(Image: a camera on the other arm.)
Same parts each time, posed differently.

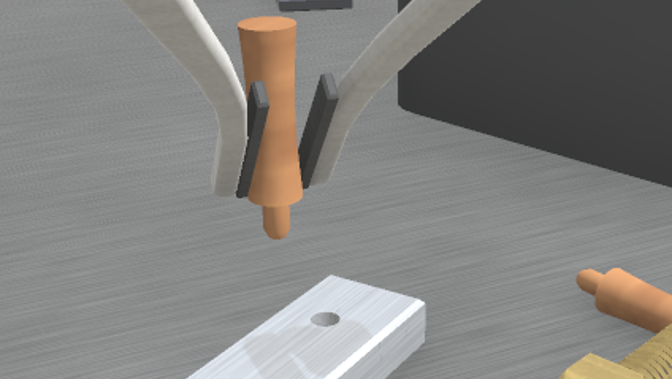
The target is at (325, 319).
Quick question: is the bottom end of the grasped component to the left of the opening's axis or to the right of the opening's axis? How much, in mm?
Left, 7.5 mm
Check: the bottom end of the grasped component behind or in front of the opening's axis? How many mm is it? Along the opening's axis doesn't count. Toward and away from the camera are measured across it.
In front, 1.0 mm
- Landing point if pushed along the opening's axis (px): (281, 323)

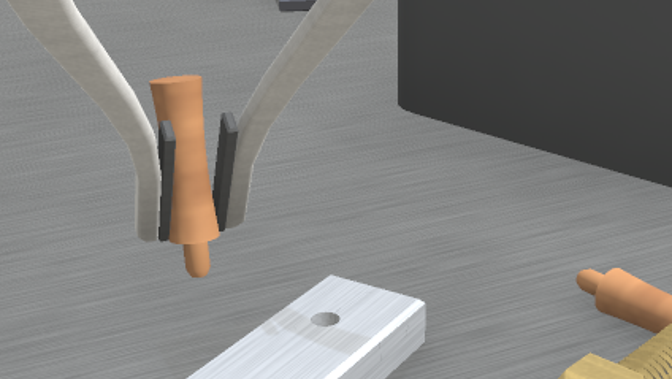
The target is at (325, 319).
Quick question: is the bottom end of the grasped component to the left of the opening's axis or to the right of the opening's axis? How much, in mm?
Left, 21.7 mm
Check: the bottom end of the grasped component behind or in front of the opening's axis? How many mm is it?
Behind, 13.8 mm
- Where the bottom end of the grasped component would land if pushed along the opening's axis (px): (200, 289)

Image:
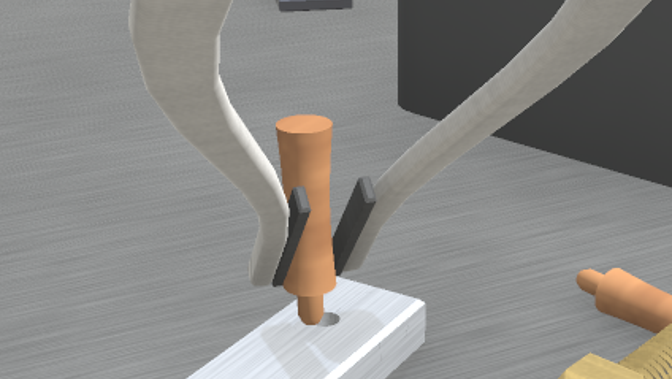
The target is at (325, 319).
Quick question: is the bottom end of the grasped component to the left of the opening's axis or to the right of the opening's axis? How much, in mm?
Left, 2.5 mm
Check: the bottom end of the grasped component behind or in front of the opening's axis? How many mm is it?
In front, 1.5 mm
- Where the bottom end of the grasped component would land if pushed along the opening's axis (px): (311, 323)

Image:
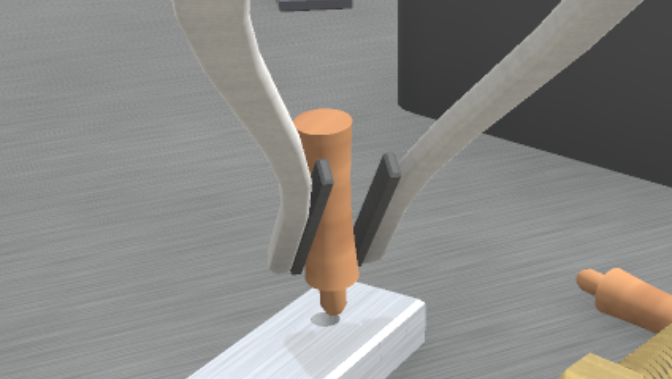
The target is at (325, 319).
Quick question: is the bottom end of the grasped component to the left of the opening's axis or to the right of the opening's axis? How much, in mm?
Right, 1.5 mm
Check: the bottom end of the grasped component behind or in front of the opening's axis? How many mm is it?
In front, 2.6 mm
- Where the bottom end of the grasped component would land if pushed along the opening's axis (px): (334, 326)

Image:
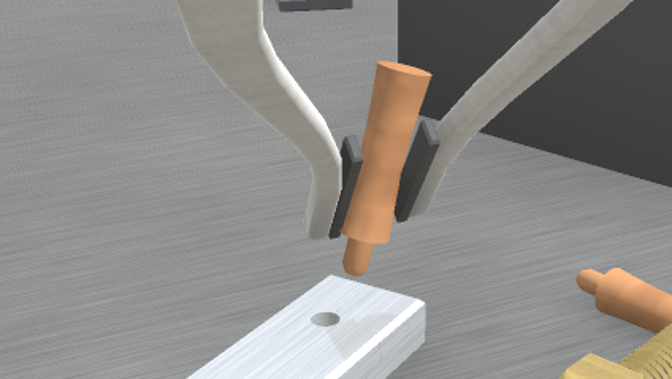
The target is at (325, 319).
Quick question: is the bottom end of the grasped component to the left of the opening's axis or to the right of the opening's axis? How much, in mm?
Right, 4.9 mm
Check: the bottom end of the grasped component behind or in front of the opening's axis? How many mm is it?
In front, 0.5 mm
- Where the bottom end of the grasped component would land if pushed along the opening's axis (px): (353, 319)

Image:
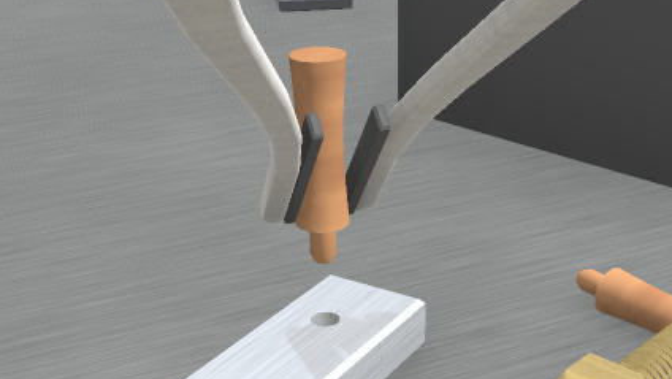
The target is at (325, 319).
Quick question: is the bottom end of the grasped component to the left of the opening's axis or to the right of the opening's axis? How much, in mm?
0.0 mm
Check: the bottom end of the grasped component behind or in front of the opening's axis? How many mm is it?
0.0 mm
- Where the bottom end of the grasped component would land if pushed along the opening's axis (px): (325, 319)
